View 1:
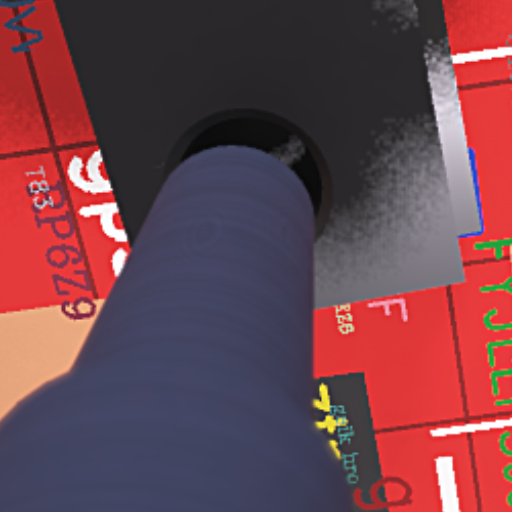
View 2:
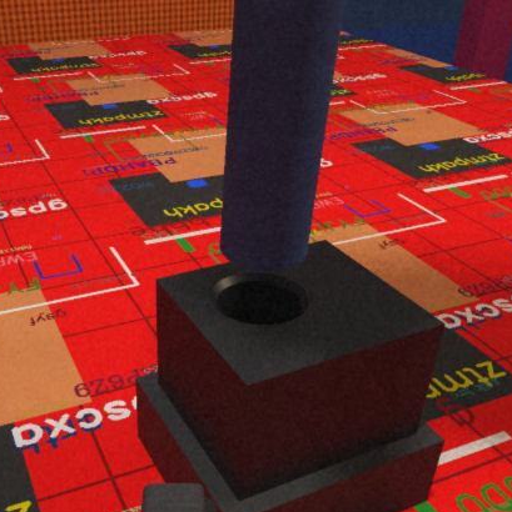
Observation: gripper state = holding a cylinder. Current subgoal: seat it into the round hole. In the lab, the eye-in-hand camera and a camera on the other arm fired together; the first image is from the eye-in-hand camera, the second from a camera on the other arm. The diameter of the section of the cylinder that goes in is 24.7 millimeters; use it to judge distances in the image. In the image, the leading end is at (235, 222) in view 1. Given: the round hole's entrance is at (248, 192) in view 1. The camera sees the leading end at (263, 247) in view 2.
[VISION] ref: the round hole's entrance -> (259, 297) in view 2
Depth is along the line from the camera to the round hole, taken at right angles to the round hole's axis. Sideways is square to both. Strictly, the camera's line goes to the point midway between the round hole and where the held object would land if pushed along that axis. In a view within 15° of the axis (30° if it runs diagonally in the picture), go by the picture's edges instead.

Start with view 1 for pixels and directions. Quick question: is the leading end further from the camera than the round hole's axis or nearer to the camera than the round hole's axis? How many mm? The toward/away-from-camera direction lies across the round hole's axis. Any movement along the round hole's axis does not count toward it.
0.0 mm
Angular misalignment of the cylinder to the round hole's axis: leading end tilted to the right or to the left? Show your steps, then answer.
Leading end at (235, 222)
50 mm back along its center line: (201, 365)
If it were straight, that would be at (174, 367)
The difference has a component of 24.5 px to the right
At about 9.22 px/mm, that's 24.5 / 9.22 = 2.7 mm
Its rear end leans asin(2.7 / 50) = 3° that way, so its leading end points to the left
So: Left
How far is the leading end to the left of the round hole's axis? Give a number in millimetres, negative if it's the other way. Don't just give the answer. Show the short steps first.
Leading end at (235, 222), round hole at (248, 192)
Gap along the axis ≈ 16.4 mm
Pushed straight in, it lands at (248, 192)
Its miss has a component of 0.2 px to the right
Scale that way ≈ 5.92 px/mm
Offset = 0.2 / 5.92 = 0.0 mm
So: 0.0
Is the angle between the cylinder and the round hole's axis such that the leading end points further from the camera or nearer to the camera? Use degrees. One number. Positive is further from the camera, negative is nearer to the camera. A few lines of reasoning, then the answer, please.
If it were straight, the cylinder would be seen about 20° from end-on
It's seen about 19° from end-on
Its rear end leans 20 - 19 = 1° nearer to the camera, so its leading end points further from the camera
So: +1
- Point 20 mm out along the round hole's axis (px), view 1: (232, 230)
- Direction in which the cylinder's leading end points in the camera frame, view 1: [-0.09, -0.36, 0.93]
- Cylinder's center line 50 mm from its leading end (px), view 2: (281, 68)
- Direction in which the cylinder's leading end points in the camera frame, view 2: [-0.02, 0.81, 0.58]
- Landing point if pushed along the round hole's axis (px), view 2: (259, 297)
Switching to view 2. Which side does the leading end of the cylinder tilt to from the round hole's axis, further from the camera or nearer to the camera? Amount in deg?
Further, 3 deg
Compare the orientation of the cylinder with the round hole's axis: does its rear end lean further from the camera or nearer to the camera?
Nearer
